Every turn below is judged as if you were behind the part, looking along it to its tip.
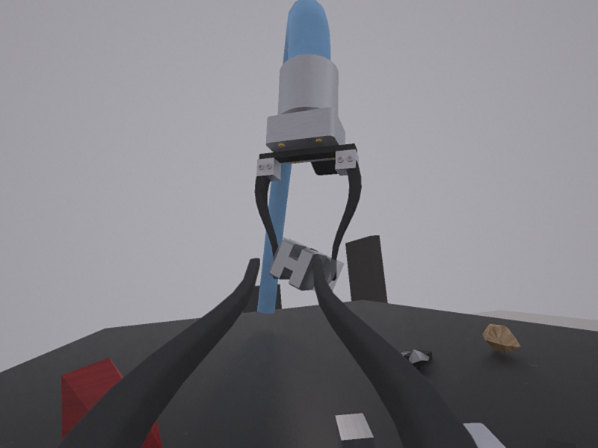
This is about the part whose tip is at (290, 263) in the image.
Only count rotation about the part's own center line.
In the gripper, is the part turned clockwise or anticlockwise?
anticlockwise
